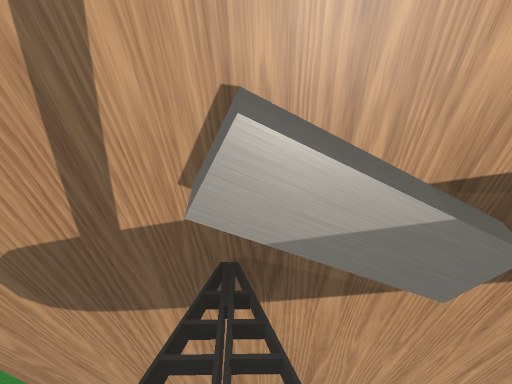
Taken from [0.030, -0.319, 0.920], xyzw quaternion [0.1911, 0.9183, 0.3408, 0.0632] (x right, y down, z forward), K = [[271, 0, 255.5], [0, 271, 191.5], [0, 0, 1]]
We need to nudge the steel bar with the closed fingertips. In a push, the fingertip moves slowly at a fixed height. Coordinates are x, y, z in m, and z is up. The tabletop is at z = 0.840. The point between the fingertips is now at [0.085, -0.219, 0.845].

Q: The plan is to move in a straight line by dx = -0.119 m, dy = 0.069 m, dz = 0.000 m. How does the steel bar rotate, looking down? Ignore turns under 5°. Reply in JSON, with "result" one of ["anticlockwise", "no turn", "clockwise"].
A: {"result": "no turn"}
